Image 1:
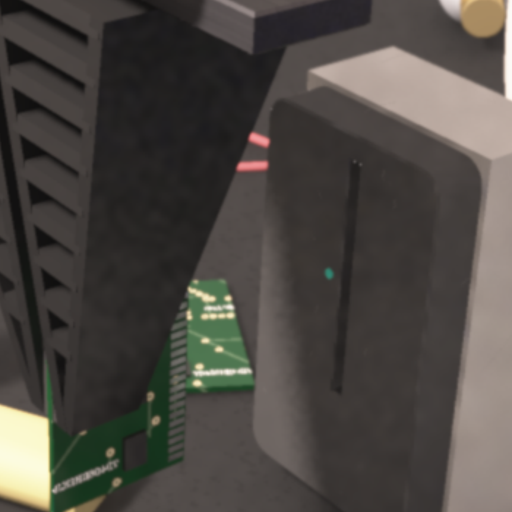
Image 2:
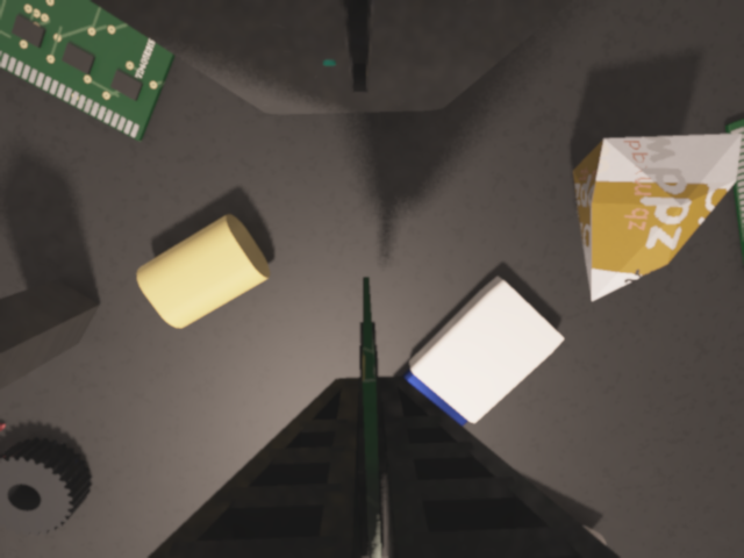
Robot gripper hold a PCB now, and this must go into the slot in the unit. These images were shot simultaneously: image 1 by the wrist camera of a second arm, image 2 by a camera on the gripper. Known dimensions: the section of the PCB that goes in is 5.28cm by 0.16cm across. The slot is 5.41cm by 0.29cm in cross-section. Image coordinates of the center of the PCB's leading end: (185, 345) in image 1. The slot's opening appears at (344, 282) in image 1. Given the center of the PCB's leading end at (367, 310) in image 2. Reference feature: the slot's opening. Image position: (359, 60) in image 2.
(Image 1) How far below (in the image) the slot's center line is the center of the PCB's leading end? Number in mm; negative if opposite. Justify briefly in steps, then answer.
Leading end at (185, 345), slot at (344, 282)
Gap along the axis ≈ 40.8 mm
Pushed straight in, it lands at (344, 283)
Its miss has a component of 1.3 px toward the bottom of the picture
Scale that way ≈ 4.91 px/mm
Offset = 1.3 / 4.91 = 0.3 mm
=> 0.3
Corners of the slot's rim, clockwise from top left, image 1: (349, 159), (359, 165), (340, 396), (331, 390)
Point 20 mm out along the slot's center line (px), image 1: (269, 311)
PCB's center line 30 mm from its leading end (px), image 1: (52, 396)
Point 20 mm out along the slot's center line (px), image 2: (363, 192)
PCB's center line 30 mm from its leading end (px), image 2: (371, 454)
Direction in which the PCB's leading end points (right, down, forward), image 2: [-0.03, -0.97, -0.26]
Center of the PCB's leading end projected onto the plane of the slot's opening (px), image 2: (359, 61)
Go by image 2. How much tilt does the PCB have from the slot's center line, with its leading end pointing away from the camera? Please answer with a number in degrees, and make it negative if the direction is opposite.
0
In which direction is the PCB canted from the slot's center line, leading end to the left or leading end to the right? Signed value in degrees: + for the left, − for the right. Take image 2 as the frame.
0
